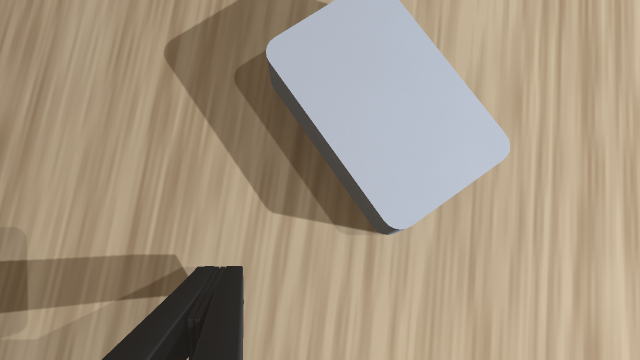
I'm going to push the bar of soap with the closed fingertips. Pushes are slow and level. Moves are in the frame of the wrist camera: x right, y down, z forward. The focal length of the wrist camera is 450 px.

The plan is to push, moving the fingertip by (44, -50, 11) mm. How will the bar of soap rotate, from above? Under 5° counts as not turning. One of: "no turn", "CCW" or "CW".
no turn

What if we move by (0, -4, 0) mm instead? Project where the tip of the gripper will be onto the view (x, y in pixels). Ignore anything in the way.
(220, 272)

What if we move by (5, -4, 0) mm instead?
(235, 274)
